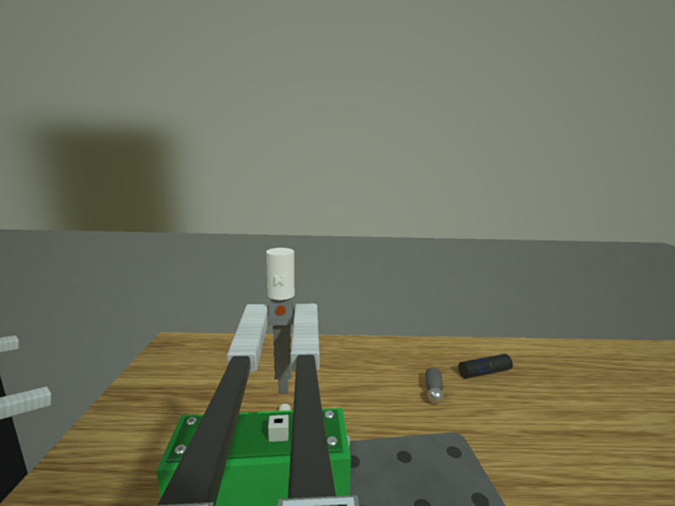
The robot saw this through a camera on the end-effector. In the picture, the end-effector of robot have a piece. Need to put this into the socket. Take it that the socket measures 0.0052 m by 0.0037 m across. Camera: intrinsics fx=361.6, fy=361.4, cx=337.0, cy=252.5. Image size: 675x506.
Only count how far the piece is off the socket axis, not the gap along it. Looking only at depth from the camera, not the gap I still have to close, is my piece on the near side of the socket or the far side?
It's on the near side.

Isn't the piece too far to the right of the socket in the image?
Yes

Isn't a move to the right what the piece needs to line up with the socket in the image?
No

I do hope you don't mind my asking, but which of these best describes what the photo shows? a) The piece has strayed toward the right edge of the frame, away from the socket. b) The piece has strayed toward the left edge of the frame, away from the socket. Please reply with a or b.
a
